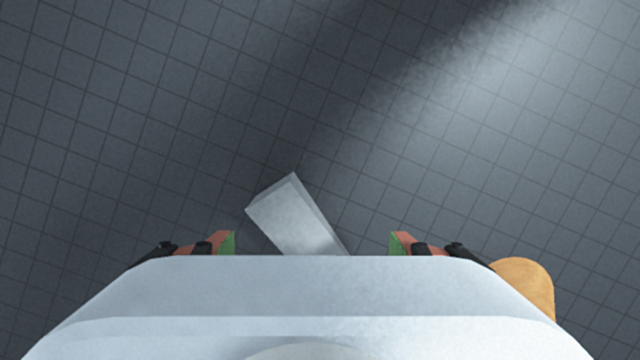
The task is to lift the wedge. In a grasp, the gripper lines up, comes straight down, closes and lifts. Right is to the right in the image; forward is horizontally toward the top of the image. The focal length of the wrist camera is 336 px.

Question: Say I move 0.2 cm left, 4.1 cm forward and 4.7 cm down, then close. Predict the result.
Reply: A finger catches its edge, and pushes it aside.
